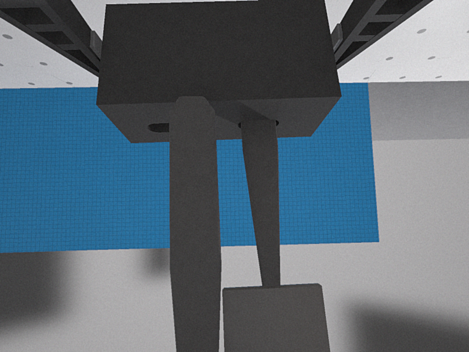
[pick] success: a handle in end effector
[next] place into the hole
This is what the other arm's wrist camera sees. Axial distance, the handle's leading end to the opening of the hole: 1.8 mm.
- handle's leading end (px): [192, 98]
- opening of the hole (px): [168, 127]
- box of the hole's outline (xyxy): [147, 122, 189, 132]
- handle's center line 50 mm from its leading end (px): [196, 291]
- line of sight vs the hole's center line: 64.3°
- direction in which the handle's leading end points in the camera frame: [-0.05, -0.98, 0.21]
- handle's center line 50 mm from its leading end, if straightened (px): [193, 293]
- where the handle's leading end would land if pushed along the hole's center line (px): [191, 93]
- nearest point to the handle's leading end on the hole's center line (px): [168, 132]
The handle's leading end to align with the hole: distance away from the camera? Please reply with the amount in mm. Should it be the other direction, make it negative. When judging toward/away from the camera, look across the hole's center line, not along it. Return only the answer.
+22.4
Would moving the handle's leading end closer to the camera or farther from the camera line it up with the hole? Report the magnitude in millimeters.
farther, 22.4 mm
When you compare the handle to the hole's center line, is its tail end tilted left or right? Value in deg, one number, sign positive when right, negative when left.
+0.9
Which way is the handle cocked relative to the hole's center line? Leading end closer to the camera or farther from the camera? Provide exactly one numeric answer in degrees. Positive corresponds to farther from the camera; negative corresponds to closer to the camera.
-2.8
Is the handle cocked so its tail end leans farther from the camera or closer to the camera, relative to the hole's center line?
farther
